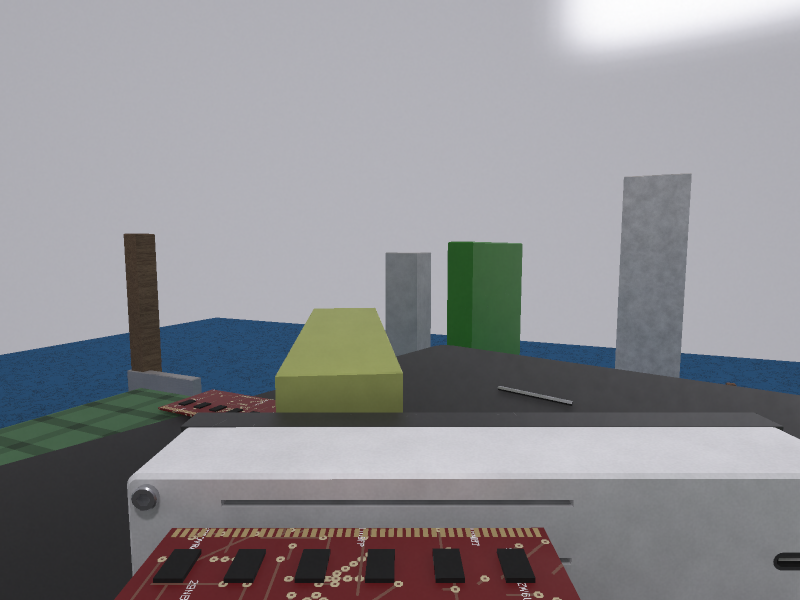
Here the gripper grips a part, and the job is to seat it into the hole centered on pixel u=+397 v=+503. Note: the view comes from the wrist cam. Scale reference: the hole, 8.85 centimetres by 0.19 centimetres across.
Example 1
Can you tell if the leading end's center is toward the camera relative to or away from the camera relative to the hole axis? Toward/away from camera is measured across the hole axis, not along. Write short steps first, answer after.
Leading end at (358, 530), hole at (397, 503)
Gap along the axis ≈ 7.1 mm
Pushed straight in, it lands at (360, 514)
Its miss has a component of 13.9 px away from the camera
Scale that way ≈ 3.78 px/mm
Offset = 13.9 / 3.78 = 3.7 mm
=> Away
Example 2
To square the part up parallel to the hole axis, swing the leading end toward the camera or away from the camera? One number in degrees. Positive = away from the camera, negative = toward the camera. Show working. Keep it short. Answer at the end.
If it were straight, the part would be seen about 31° from end-on
It's seen about 31° from end-on
Its rear end leans 31 - 31 = 0°
=> 0
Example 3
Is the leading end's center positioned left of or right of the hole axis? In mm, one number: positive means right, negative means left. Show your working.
Leading end at (358, 530), hole at (397, 503)
Gap along the axis ≈ 7.1 mm
Pushed straight in, it lands at (360, 514)
Its miss has a component of 36.1 px left
Scale that way ≈ 3.98 px/mm
Offset = 36.1 / 3.98 = 9.1 mm
=> -9.1
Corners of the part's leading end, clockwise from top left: (181, 527), (534, 527), (534, 533), (181, 533)
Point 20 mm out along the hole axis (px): (396, 552)
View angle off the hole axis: 28°
